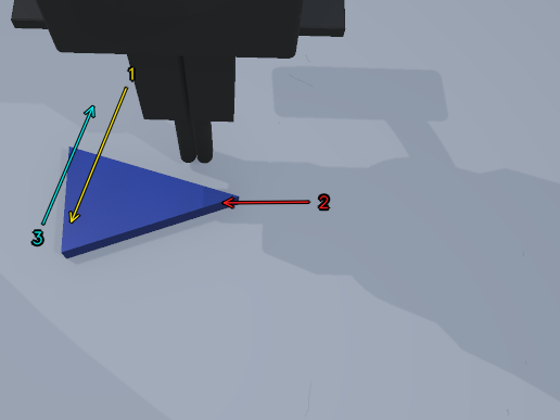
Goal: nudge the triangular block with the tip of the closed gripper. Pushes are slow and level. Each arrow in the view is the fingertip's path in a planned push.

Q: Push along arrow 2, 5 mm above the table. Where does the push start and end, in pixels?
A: From [308, 202] to [223, 202]

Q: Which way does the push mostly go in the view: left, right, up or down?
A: left

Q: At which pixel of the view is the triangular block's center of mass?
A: [124, 201]

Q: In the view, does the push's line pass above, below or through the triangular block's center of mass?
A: Through it

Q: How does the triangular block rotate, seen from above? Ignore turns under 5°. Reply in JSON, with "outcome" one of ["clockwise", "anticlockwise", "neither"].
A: {"outcome": "neither"}
